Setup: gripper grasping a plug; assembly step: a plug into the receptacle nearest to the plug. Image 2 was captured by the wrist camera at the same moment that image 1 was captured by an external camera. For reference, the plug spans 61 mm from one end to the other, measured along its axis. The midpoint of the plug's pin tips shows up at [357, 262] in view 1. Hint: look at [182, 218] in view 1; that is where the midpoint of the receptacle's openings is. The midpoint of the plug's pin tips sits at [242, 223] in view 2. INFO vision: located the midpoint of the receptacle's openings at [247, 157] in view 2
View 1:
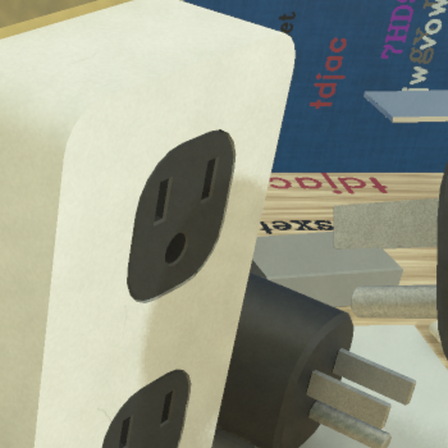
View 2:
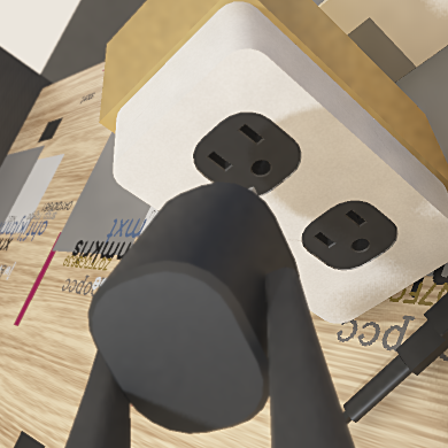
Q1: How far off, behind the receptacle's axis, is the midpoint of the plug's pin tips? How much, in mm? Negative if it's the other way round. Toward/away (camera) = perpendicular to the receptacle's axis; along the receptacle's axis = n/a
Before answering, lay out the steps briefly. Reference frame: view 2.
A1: View 2: tip at [242, 223], receptacle at [247, 157]
View 1: tip at [357, 262], receptacle at [182, 218]
Let g be the gap along the axis, d the offset away from view 2's camera, and s the offset to the right in view 2
s ≈ -3.7 mm
In view 2 it looks 16.3 mm out along the axis: 0.62 g + 0.79 d + 0.01 s = 16.3
In view 1 it looks 26.2 mm out along the axis: 0.87 g - 0.06 d + 0.49 s = 26.2
Solving: g = 31.9 mm, d = -4.4 mm
Answer: -4.4
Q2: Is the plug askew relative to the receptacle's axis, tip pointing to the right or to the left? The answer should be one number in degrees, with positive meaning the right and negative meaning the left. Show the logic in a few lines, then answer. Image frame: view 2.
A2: Tip at [242, 223]
50 mm back along its center line: [191, 325]
If it were straight, that would be at [261, 388]
The difference has a component of 58.7 px to the left
At about 4.99 px/mm, that's 58.7 / 4.99 = 11.8 mm
Its rear end leans asin(11.8 / 50) = 14° that way, so its tip points to the right
Answer: 14
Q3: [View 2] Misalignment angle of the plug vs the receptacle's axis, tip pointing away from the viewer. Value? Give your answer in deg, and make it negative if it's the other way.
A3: 21
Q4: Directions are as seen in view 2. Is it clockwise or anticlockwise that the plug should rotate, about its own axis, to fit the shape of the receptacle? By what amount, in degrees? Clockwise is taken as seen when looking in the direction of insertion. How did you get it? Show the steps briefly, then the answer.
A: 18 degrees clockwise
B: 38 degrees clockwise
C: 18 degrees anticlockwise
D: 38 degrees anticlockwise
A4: Across its tip, its midline runs from [228, 195] to [255, 251]
Matched to the receptacle, that would run from [220, 200] to [263, 247]
So it's rolled about 18° clockwise
Answer: C
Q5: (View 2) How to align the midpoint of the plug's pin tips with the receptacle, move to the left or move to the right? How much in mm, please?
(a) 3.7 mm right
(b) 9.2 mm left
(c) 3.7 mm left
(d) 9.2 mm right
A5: a
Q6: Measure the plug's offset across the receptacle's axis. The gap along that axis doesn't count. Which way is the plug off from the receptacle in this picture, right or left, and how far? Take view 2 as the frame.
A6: Left, 3.7 mm
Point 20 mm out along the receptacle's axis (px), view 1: [283, 263]
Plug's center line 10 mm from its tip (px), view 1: [422, 260]
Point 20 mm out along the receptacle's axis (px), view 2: [253, 203]
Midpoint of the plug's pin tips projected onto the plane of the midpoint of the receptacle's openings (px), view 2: [233, 148]
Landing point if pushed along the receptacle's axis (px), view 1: [185, 188]
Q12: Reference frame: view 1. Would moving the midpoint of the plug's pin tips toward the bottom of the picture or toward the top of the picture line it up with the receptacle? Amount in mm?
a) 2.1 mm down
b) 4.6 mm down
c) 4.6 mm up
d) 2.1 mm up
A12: b
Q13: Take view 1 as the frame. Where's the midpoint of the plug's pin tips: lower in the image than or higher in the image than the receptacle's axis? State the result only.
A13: Higher
